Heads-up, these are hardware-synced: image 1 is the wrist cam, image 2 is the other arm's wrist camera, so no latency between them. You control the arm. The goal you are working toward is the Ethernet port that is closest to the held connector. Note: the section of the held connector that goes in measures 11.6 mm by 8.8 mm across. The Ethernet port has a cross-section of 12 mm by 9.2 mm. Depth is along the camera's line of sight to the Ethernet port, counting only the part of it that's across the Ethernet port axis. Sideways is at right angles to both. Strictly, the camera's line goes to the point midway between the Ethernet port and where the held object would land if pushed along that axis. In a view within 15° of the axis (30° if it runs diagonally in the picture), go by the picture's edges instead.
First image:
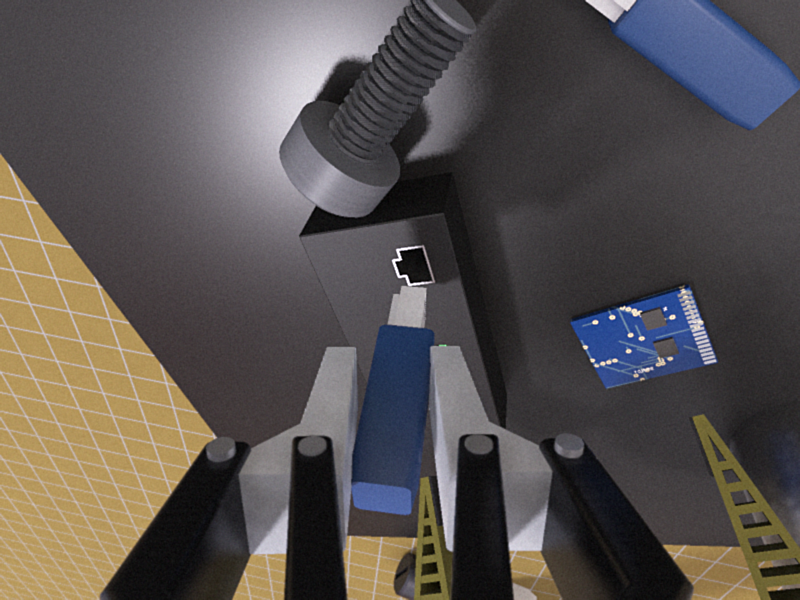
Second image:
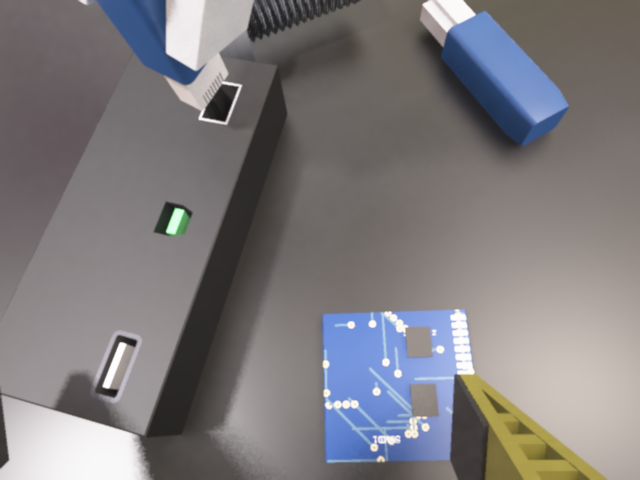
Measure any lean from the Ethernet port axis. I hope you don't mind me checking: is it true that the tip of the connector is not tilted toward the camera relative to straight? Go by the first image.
No

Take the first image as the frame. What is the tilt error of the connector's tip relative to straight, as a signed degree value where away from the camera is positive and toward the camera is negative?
-5.7°

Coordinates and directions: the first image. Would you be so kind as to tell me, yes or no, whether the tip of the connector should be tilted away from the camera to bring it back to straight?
Yes

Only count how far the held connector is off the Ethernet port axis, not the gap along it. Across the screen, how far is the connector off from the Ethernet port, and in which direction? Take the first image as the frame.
1.8 mm to the right

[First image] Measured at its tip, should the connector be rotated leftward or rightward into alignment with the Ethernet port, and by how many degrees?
Rightward, 3.1°

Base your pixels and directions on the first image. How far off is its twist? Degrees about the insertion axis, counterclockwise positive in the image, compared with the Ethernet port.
-16.4

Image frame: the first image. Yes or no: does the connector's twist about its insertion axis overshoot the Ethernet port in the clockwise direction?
Yes

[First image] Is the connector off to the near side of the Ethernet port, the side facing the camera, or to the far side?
far
